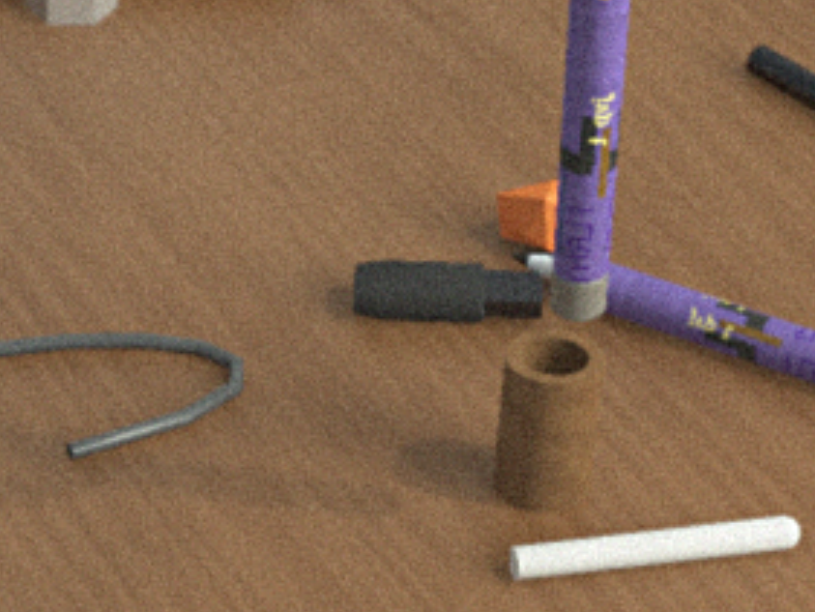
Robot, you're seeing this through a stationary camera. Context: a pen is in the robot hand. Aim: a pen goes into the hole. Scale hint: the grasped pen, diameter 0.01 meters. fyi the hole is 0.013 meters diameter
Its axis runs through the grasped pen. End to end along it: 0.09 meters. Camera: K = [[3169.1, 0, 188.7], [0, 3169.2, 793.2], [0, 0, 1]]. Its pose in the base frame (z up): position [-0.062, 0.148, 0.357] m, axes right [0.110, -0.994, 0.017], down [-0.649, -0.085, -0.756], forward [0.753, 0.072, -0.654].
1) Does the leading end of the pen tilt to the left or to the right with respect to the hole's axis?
Right

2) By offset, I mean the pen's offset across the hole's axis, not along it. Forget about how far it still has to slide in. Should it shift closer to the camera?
No

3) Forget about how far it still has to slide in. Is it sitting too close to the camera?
Yes

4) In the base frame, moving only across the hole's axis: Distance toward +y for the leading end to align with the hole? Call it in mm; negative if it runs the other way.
2.4

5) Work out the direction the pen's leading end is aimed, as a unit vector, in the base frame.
[0.04, -0.04, -1.00]

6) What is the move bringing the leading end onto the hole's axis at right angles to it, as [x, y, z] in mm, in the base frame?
[15.3, 2.4, 0.0]

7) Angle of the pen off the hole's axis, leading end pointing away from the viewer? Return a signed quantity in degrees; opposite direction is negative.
2

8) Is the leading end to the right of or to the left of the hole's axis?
Right

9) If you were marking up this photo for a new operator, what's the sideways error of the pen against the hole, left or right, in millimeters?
Right, 3.0 mm

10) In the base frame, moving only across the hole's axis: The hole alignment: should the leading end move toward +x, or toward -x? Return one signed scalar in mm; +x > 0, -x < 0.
15.3
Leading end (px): x=577, y=309
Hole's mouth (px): x=555, y=356
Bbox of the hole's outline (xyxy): [521, 337, 589, 375]
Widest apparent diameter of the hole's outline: 69 px
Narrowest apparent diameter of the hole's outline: 37 px
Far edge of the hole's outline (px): x=557, y=337
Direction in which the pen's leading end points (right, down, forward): [0.02, 0.73, 0.68]

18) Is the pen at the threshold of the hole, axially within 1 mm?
No
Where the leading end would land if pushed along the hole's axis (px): x=566, y=402
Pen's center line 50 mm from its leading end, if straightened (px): x=605, y=58
